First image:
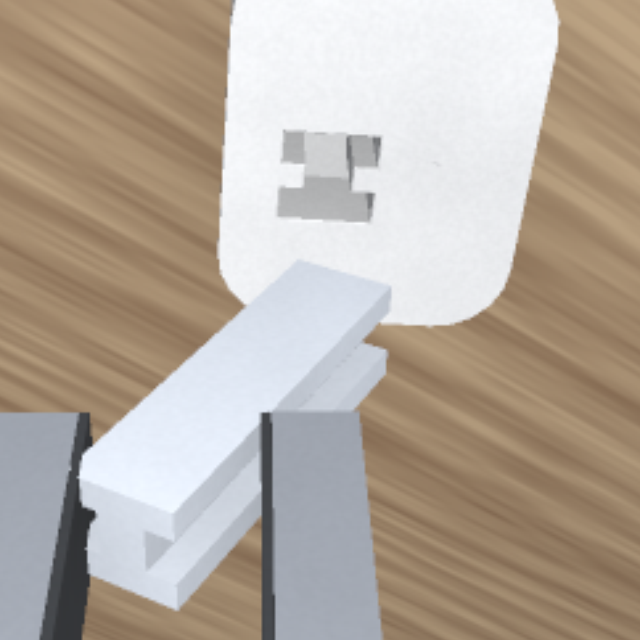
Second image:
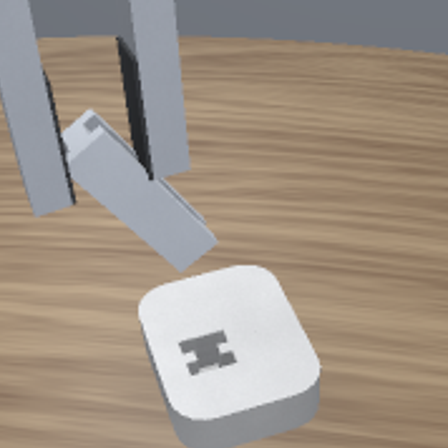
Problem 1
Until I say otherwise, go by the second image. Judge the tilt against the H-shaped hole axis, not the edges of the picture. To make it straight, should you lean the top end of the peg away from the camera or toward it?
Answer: away

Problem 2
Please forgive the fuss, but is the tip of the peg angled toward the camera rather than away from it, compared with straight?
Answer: No

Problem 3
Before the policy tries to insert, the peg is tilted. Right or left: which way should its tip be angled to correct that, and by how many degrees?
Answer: Left, 29 degrees

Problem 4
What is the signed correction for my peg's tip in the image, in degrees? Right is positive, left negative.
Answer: -29°

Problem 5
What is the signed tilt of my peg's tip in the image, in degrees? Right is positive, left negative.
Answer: 29°

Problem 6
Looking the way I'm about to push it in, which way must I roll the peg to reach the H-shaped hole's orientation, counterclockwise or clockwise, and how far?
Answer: Clockwise, 4°.

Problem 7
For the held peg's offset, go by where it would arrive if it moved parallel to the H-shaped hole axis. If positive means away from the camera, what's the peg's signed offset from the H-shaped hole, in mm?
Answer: +1.8 mm

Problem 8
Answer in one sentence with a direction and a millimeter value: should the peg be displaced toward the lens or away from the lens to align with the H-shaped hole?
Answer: It should be displaced 1.8 mm toward the lens.
